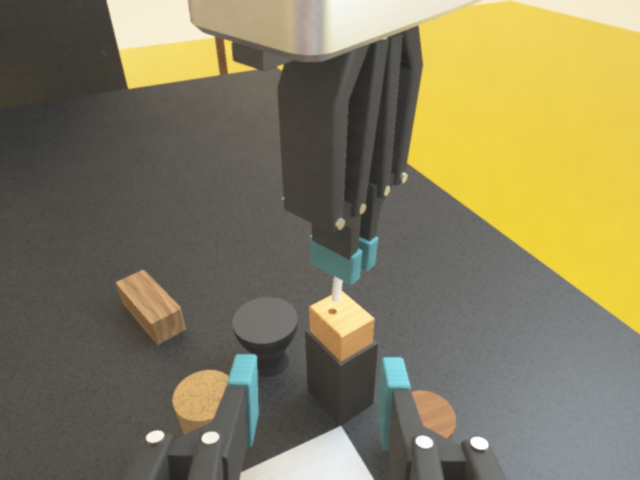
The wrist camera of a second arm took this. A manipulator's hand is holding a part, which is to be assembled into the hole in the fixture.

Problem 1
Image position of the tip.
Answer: [335, 299]

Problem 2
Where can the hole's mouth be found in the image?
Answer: [332, 311]

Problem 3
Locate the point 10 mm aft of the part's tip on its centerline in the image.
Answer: [337, 284]

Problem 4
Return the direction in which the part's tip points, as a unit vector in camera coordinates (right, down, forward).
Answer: [-0.08, 0.86, 0.50]

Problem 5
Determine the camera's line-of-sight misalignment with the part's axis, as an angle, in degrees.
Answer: 54

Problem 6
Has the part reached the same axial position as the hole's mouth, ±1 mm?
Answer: No

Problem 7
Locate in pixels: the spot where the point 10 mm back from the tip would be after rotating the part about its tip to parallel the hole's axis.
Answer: [335, 285]

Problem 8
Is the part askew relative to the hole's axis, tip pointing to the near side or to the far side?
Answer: Near side

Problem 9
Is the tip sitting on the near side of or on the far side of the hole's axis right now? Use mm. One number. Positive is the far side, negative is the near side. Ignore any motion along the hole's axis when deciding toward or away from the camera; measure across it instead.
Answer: 0.1
